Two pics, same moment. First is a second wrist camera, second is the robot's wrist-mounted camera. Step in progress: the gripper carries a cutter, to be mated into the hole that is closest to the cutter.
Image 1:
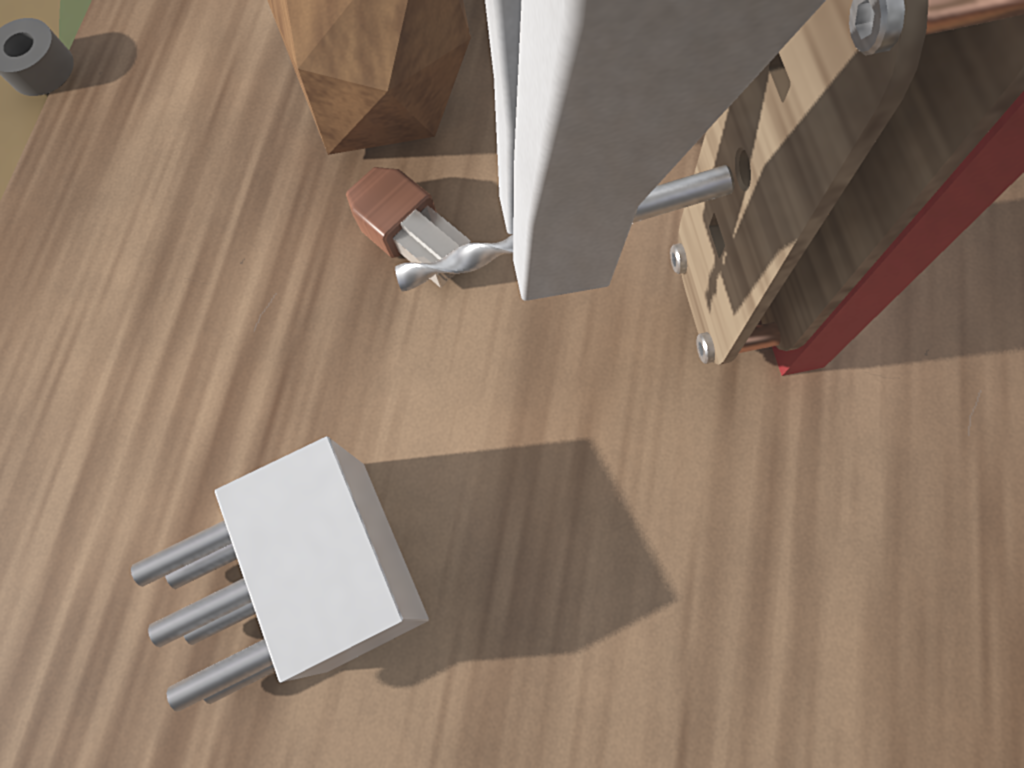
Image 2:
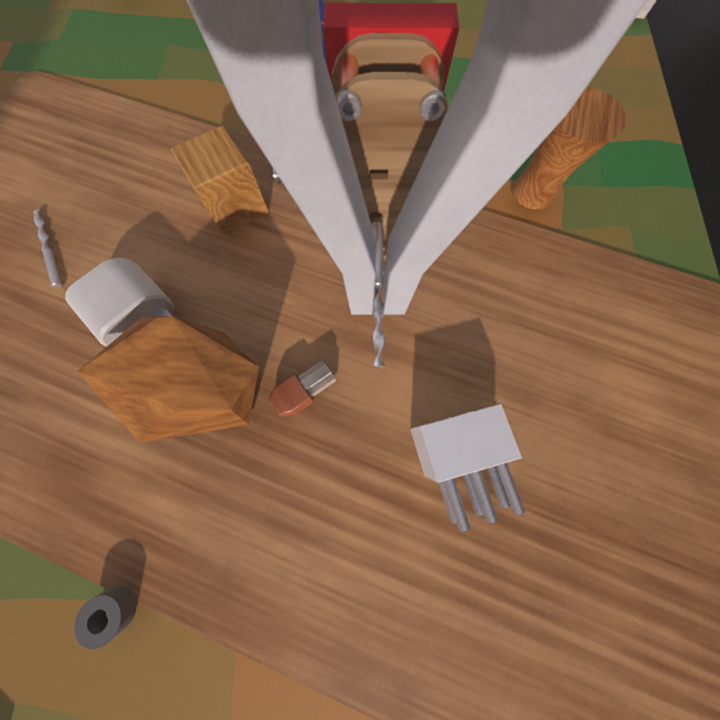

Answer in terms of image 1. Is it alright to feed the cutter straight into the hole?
No. Swing the cutter's rear end 5.3° toward the top of the picture and 7.5° toward the viewer, pivoting on its leading end. Shift the cutter 1 mm toward the top of the picture and 1 mm toward the viewer. Then slide it straight in.
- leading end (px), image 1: [731, 178]
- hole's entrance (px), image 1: [742, 169]
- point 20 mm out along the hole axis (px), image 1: [617, 195]
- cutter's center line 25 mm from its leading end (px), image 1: [577, 224]
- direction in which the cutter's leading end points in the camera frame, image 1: [0.95, -0.26, -0.16]
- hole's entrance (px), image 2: [375, 218]
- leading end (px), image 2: [376, 223]
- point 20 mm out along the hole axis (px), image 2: [376, 263]
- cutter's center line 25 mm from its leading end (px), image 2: [377, 285]
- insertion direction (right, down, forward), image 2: [0.00, -0.97, 0.26]
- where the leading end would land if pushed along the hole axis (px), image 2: [376, 220]
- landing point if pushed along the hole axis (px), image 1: [742, 176]
